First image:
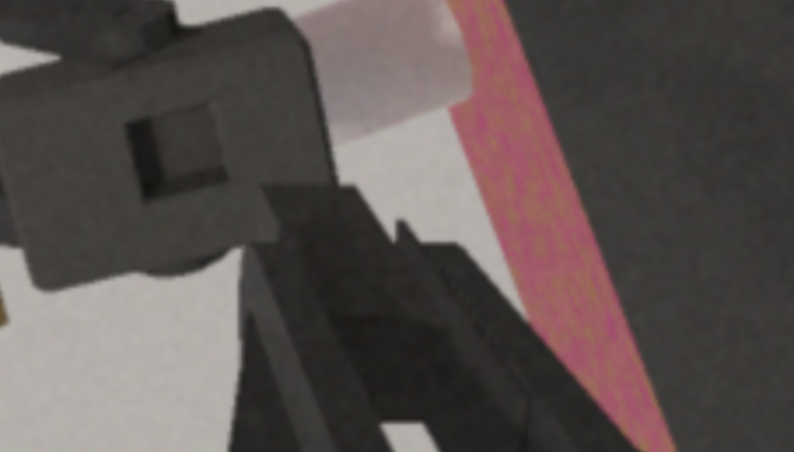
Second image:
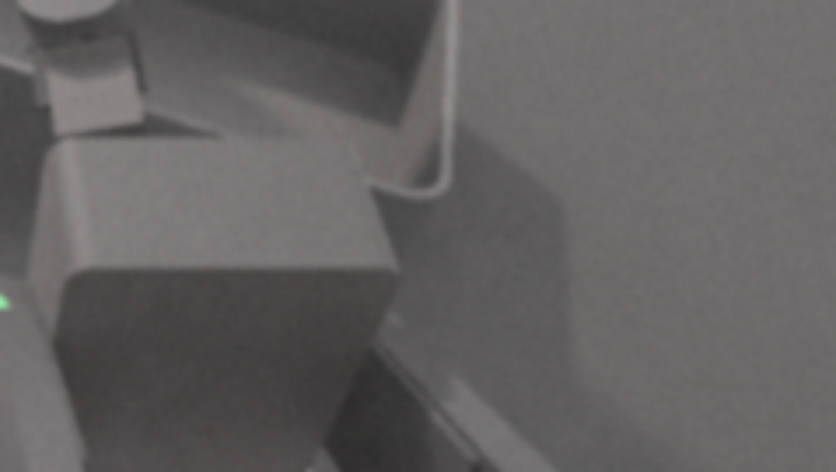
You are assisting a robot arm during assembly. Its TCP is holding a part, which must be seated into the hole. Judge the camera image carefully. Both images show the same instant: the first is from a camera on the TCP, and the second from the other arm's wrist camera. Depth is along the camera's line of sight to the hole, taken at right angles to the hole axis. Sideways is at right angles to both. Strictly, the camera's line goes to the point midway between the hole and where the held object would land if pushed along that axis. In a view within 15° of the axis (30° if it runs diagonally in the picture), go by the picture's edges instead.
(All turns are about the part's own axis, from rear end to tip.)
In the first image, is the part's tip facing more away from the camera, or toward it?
away
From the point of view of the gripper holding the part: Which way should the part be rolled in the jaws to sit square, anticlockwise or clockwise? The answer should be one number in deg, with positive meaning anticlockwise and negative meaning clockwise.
0
